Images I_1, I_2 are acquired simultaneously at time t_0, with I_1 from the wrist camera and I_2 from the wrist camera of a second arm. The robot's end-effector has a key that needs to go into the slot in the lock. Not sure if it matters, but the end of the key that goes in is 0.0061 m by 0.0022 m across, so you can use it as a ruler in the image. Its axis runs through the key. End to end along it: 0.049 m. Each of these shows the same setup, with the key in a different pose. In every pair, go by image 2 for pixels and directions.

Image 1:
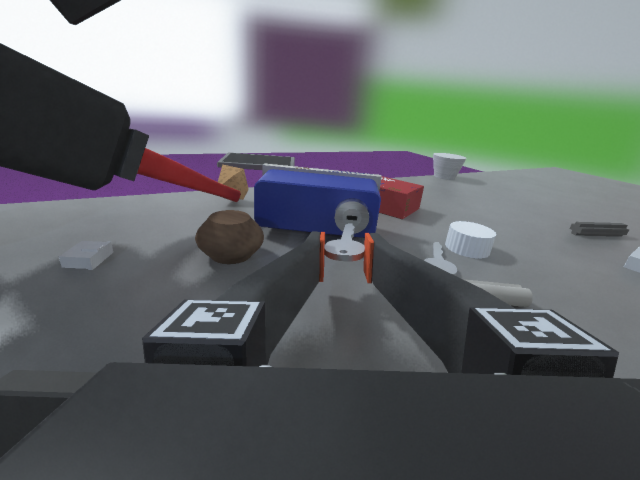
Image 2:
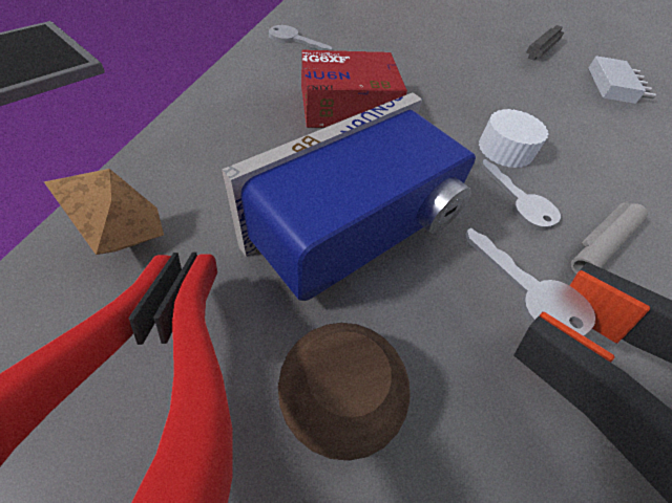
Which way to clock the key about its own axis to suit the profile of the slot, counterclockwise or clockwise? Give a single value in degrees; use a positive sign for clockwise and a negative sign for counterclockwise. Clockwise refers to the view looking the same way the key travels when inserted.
4
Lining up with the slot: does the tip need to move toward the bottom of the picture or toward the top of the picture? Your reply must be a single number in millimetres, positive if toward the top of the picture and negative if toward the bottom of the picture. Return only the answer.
1.3
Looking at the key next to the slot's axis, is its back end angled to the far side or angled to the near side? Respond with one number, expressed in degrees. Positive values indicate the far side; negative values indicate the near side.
-5
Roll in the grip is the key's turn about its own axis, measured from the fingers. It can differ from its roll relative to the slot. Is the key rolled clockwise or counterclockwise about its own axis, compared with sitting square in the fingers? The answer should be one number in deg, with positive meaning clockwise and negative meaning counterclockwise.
0

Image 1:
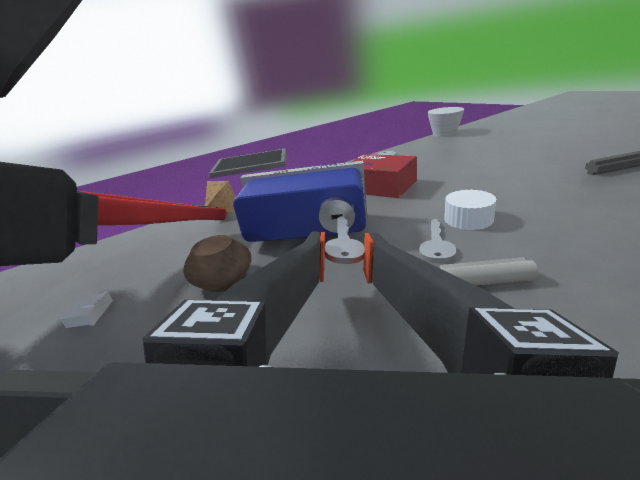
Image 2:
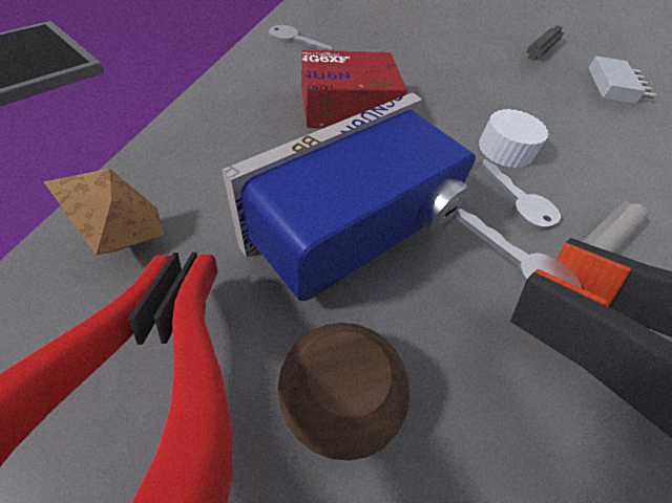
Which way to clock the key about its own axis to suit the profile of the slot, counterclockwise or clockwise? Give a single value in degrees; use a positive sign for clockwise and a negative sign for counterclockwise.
-9
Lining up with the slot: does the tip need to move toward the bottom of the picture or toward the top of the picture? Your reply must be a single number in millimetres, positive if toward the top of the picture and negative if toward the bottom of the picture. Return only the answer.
-1.9
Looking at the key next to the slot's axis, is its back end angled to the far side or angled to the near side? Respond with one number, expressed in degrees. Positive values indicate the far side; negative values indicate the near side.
0
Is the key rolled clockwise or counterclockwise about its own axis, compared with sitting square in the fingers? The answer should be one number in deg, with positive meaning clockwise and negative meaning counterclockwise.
0

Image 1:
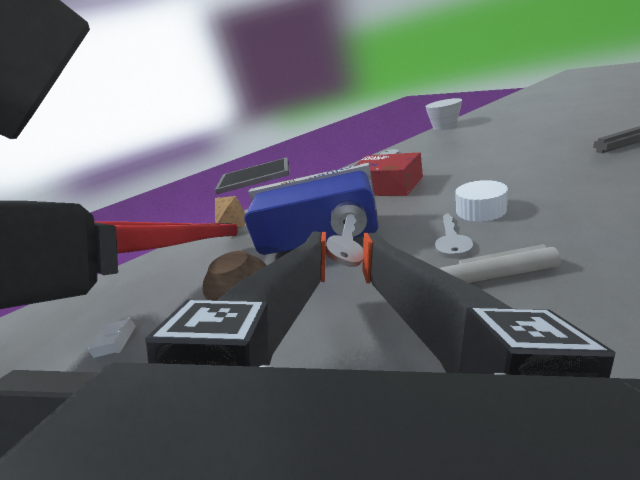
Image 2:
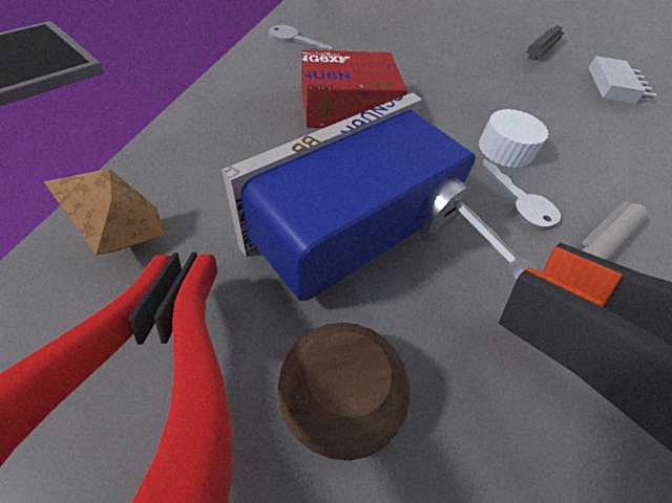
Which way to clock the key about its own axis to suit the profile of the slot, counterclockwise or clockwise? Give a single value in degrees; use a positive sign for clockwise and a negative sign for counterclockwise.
-32
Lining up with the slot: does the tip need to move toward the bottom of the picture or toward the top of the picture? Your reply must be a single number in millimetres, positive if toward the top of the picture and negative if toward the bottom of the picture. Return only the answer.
-4.2
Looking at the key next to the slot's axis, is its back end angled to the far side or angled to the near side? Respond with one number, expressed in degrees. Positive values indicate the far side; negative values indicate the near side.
-7
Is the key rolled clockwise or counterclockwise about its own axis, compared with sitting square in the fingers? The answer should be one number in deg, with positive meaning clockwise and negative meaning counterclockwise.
18

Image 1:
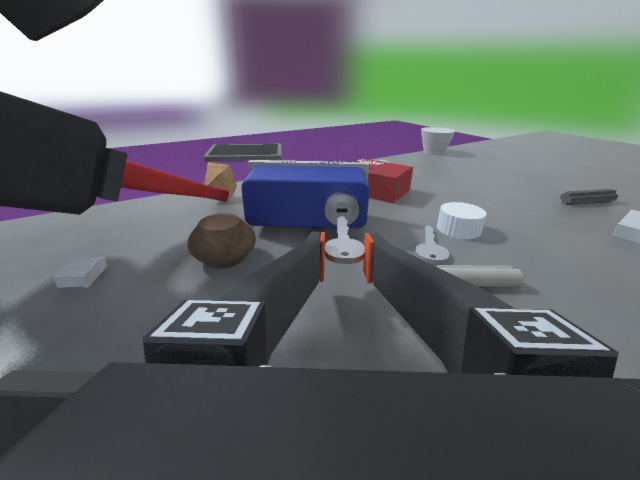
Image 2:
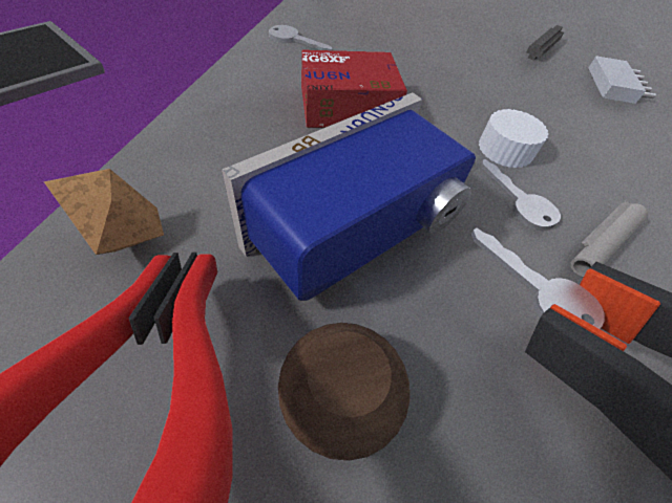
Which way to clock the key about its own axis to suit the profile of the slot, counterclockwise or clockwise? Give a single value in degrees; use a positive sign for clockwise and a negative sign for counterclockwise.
0
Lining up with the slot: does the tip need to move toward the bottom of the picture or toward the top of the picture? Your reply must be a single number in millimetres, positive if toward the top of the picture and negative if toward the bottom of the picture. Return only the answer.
0.0
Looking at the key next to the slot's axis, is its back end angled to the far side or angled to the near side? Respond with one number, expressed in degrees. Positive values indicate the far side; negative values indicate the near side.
0
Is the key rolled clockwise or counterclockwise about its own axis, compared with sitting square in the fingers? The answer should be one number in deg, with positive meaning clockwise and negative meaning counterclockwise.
0

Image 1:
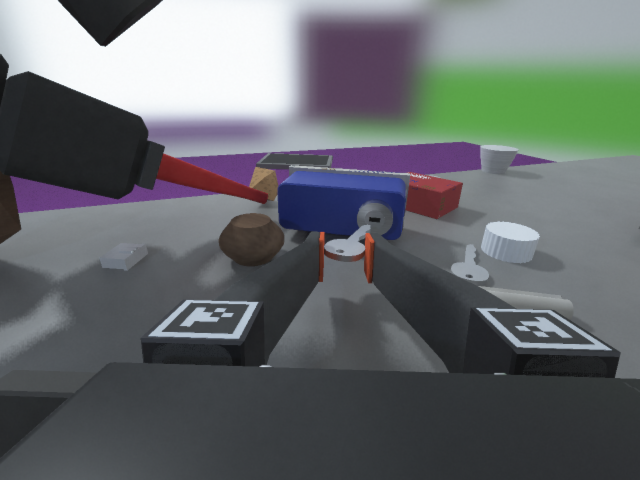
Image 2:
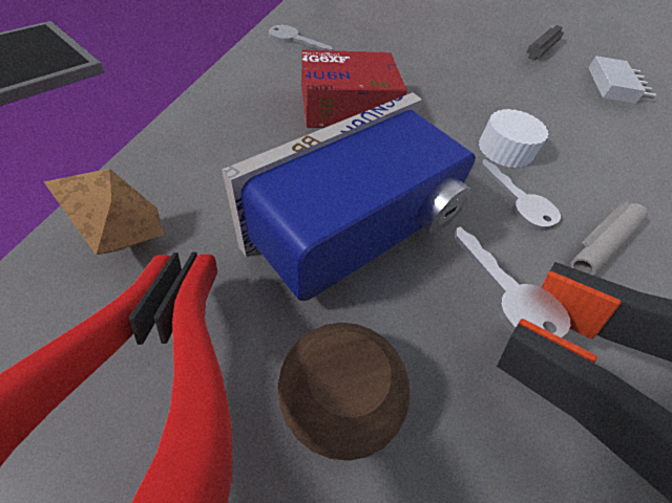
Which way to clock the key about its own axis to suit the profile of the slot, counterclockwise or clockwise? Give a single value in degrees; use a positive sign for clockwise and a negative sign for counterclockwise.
0
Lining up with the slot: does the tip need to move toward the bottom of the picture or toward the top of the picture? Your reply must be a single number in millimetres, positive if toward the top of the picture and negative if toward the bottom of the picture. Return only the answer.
3.4
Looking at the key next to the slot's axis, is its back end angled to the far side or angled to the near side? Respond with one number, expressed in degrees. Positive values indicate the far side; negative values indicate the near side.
-12
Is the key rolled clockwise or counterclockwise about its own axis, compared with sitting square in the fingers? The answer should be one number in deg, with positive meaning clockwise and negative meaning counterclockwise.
1

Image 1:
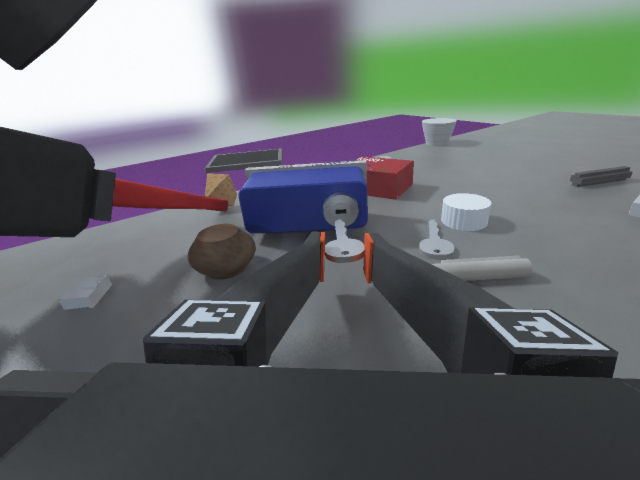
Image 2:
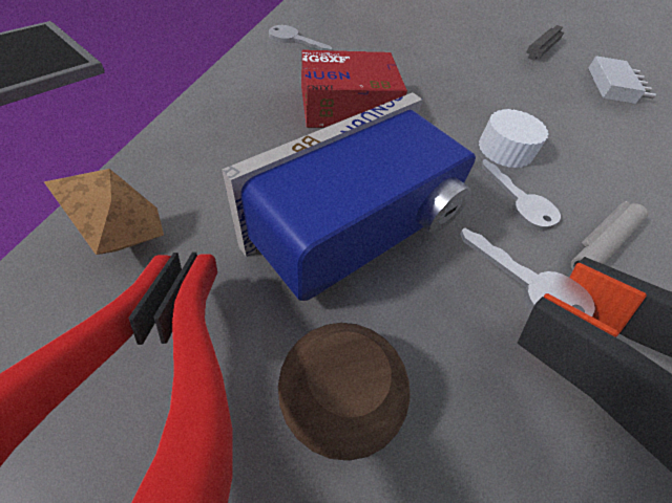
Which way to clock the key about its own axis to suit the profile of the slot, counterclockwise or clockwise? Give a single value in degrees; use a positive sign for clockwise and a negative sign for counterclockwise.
1
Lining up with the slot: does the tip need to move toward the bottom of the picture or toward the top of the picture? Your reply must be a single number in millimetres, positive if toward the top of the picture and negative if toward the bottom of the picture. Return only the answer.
2.6
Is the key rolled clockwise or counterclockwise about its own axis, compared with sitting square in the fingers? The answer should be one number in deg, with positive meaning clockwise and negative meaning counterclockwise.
-6
